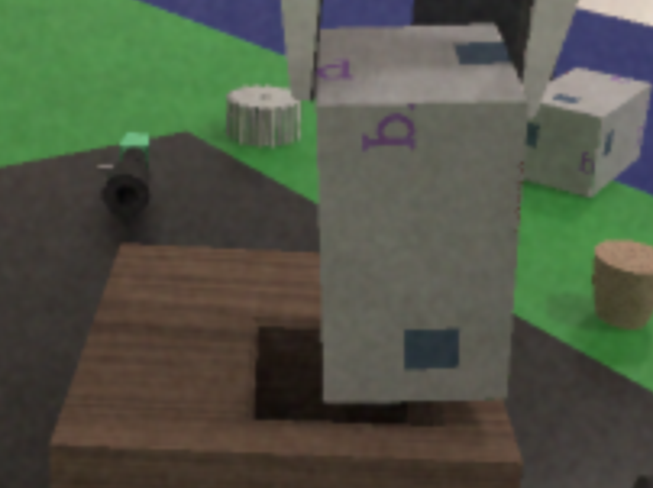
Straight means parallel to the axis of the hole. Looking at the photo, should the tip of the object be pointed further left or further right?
It should be pointed further left.
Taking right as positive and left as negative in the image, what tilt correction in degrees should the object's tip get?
-4°
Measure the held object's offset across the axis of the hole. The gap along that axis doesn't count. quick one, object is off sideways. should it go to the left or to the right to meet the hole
to the left
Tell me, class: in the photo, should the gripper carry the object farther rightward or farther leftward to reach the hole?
It should carry it farther leftward.
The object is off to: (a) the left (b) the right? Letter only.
b
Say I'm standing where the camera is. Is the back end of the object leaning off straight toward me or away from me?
Toward
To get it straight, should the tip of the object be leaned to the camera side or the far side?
Lean it 8° to the camera side.
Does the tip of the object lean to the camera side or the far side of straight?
It leans to the far side, by 8°.
